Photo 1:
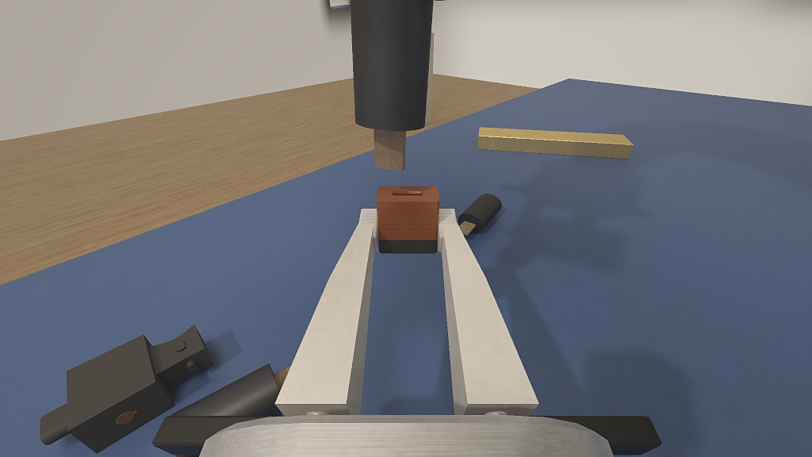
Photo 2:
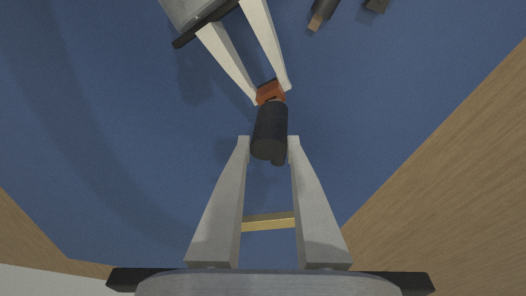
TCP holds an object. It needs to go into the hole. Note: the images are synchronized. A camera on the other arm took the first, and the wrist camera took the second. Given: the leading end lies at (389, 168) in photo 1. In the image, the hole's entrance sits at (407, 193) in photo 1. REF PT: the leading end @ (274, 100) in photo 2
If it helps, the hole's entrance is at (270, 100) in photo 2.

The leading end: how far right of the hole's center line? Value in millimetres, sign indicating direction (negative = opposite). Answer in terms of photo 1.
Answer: -7
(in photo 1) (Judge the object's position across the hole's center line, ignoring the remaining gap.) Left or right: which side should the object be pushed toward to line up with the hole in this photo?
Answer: right
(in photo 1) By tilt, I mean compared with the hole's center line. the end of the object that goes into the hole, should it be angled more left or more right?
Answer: right
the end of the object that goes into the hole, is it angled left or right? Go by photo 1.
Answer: left
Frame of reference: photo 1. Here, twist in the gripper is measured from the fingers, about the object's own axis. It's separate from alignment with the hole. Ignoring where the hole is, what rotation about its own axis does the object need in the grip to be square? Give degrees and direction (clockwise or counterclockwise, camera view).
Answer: 17° clockwise
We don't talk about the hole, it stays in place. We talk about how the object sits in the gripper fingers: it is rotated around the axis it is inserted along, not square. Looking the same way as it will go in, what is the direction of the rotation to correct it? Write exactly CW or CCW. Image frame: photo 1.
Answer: CW
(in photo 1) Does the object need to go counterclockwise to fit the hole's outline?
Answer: Yes
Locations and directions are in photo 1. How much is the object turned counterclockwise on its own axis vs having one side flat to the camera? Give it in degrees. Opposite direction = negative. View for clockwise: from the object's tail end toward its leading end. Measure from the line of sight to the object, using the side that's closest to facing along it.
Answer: -16
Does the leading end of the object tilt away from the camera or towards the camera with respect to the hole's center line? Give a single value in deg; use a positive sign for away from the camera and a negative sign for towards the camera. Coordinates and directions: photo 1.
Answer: +1
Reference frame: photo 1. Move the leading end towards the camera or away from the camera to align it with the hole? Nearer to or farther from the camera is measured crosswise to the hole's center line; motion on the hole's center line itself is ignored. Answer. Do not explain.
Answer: Away
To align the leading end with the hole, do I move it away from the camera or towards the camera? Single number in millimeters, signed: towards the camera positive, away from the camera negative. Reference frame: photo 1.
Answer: -4
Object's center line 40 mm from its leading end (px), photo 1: (391, 39)
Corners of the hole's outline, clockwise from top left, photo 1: (393, 191), (422, 191), (422, 194), (392, 194)
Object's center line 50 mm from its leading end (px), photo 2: (268, 141)
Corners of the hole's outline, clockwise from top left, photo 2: (264, 101), (275, 96), (276, 98), (265, 103)
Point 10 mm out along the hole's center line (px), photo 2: (270, 106)
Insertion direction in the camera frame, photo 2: [0.05, -0.68, 0.73]
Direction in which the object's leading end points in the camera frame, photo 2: [0.10, -0.69, 0.72]
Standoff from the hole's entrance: 12 mm
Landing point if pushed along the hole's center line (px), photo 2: (274, 92)
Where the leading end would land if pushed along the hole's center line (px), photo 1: (390, 198)
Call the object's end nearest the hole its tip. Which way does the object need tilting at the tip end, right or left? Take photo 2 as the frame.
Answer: Left
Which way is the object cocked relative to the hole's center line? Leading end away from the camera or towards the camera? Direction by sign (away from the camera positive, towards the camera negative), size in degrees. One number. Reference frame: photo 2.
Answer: 0
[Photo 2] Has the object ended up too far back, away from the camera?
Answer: No
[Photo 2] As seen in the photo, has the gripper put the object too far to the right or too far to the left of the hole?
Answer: It has put it too far to the right.
